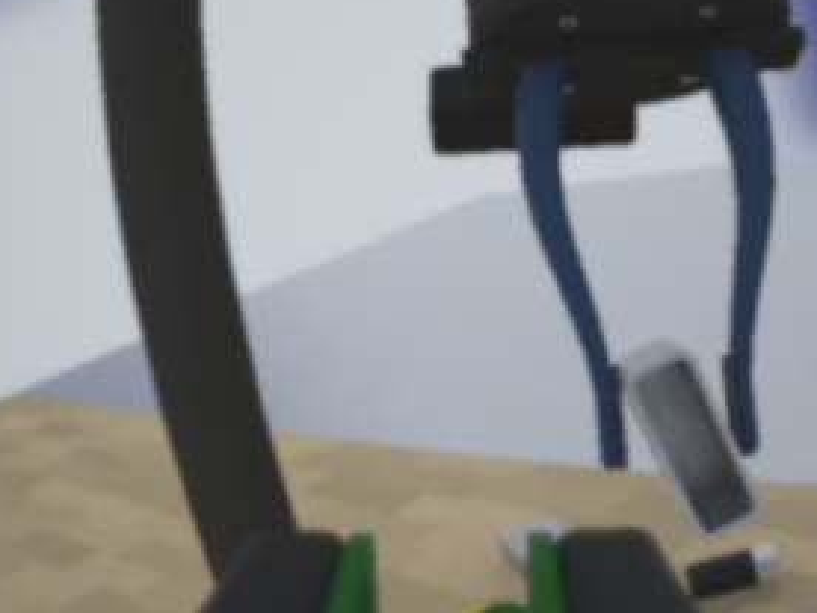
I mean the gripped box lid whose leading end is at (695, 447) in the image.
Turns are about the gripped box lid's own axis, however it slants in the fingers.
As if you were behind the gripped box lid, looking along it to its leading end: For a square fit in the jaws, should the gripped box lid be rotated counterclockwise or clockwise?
Counterclockwise
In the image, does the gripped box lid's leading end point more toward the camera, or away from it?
Toward
